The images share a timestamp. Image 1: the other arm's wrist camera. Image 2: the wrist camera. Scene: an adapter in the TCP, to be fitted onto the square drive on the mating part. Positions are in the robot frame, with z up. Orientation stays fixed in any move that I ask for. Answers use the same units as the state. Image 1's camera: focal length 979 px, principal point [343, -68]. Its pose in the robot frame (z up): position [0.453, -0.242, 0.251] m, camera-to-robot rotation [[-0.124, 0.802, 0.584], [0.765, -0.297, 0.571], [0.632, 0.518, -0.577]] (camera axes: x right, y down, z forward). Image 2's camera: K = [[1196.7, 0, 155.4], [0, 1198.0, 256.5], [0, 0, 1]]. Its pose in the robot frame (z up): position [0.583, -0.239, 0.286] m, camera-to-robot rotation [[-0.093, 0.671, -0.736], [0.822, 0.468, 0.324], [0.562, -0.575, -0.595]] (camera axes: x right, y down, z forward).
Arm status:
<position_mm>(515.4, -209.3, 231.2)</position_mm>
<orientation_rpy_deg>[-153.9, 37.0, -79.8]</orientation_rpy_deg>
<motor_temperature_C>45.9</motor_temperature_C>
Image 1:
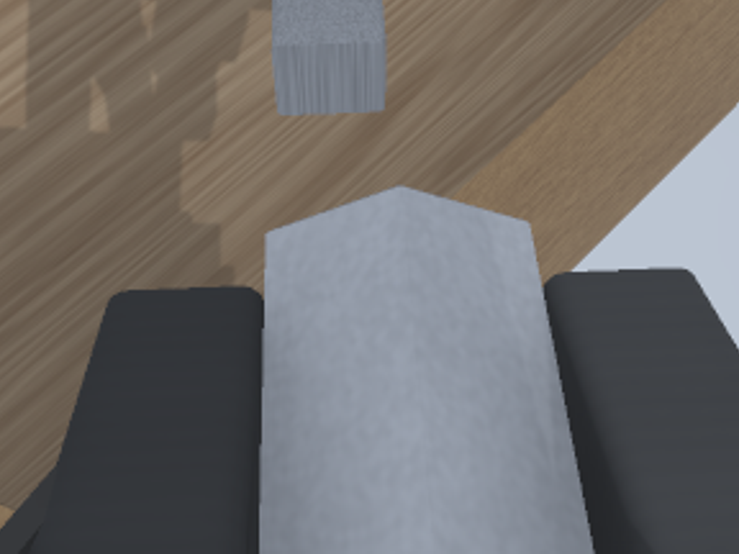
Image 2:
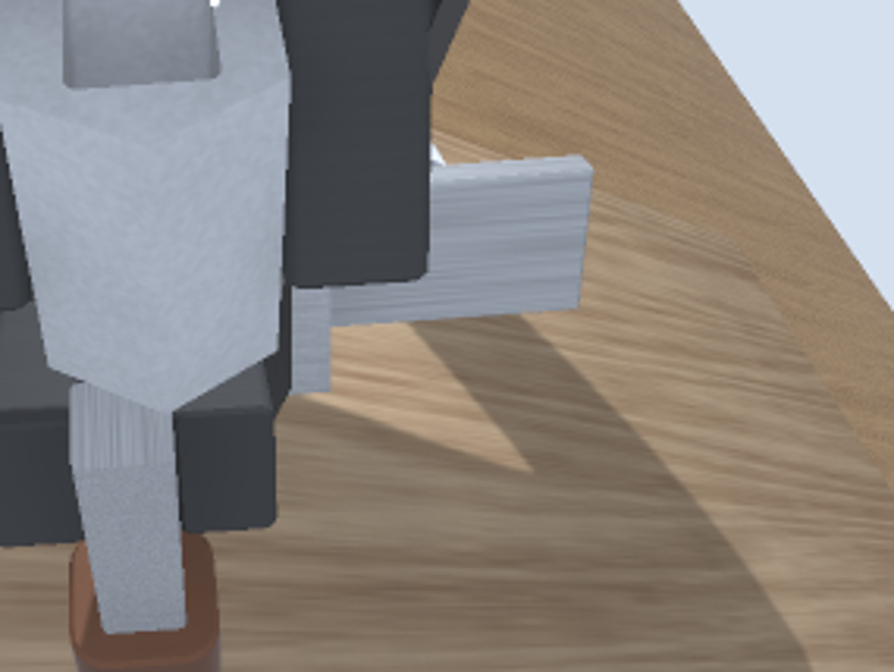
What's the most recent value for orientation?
[-153.9, 37.0, -79.8]
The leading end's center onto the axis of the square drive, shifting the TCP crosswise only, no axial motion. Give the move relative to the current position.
(0.4, -3.4, -2.6)
